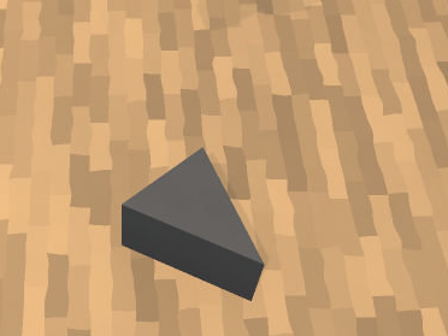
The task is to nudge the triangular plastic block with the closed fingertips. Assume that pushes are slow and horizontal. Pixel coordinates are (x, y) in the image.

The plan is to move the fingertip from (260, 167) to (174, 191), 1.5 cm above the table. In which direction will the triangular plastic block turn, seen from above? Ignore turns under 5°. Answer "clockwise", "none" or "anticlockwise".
anticlockwise
